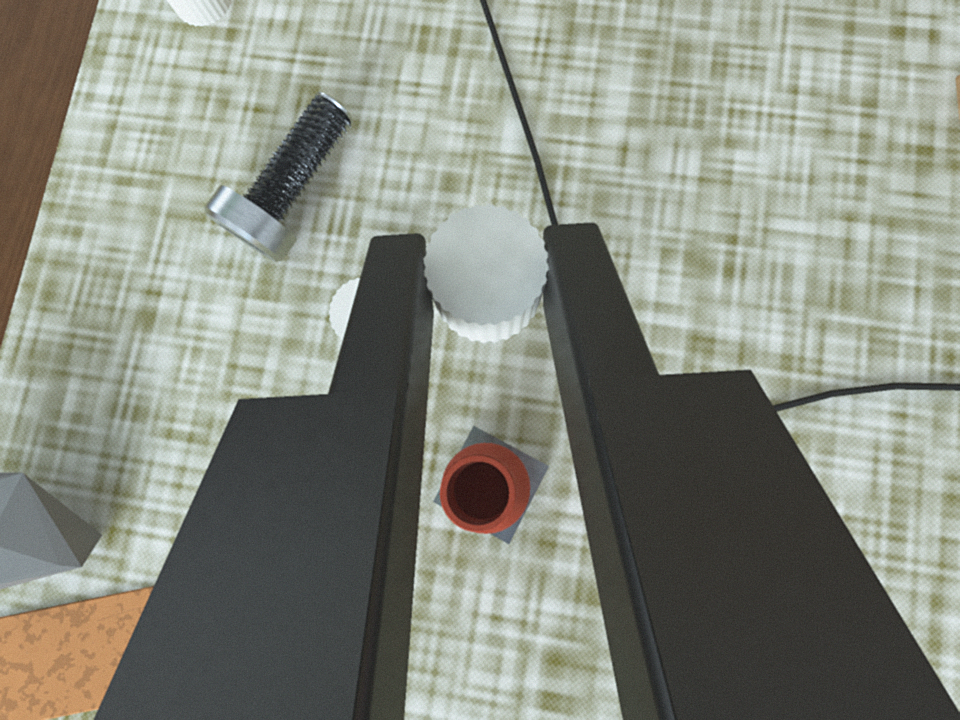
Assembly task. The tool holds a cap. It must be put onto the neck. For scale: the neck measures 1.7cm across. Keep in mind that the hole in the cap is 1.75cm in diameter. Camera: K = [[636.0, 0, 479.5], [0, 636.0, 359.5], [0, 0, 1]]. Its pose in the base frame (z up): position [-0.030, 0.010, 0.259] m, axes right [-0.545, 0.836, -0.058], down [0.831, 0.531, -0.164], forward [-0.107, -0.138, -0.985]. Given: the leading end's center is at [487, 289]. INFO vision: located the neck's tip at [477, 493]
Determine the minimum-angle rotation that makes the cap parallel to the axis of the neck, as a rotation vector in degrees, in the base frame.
[2, 0, 0]
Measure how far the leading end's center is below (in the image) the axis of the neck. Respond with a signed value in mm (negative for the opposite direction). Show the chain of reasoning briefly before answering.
Leading end at [487, 289], neck at [477, 493]
Gap along the axis ≈ 10.1 mm
Pushed straight on, it lands at [489, 301]
Its miss has a component of 191.5 px up in the image
Scale that way ≈ 4.39 px/mm
Offset = 191.5 / 4.39 = 43.6 mm
Final answer: -43.6
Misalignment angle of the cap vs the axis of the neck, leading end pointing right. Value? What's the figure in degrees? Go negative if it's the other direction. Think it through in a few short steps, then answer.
Leading end at [487, 289]
10 mm back along its center line: [486, 276]
If it were straight, that would be at [485, 275]
The difference has a component of 1.6 px right
At about 4.96 px/mm, that's 1.6 / 4.96 = 0.3 mm
Its back end leans asin(0.3 / 10) = 2° that way, so its leading end points left
Final answer: -2
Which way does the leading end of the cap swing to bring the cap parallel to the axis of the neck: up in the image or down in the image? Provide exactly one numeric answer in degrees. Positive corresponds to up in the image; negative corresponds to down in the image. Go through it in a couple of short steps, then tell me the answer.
Leading end at [487, 289]
10 mm back along its center line: [486, 276]
If it were straight, that would be at [485, 275]
The difference has a component of 1.0 px down in the image
At about 4.79 px/mm, that's 1.0 / 4.79 = 0.2 mm
Its back end leans asin(0.2 / 10) = 1° that way, so its leading end points up in the image
Final answer: -1
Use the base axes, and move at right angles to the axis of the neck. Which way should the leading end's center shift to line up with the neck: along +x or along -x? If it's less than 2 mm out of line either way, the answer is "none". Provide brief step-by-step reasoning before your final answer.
Move right ≈ -2.7 mm, along [-0.55, 0.84, 0.00]
Move down in the image ≈ 43.7 mm, along [0.84, 0.55, 0.00]
x: -2.7 × -0.55 + 43.7 × 0.84 = 38.2 mm
Final answer: +x
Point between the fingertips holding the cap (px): [486, 274]
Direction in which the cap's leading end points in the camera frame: [0.03, 0.14, 0.99]
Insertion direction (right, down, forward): [0.06, 0.16, 0.98]
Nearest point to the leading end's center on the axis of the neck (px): [474, 495]
